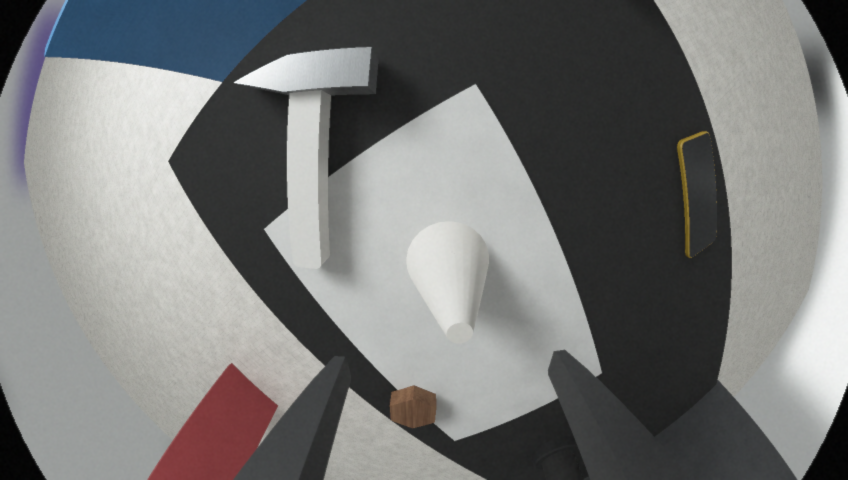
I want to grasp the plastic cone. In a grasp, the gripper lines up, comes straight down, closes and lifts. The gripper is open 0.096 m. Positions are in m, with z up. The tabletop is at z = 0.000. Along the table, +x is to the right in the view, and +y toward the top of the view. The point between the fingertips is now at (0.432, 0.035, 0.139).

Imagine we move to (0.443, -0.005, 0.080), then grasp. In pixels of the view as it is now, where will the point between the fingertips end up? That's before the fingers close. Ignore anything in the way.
(458, 350)

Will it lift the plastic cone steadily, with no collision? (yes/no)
no

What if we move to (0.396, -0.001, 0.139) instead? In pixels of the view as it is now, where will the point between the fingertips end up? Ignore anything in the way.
(380, 413)

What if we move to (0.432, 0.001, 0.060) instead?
(442, 328)

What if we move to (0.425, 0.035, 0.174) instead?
(438, 432)

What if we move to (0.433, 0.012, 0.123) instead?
(449, 377)
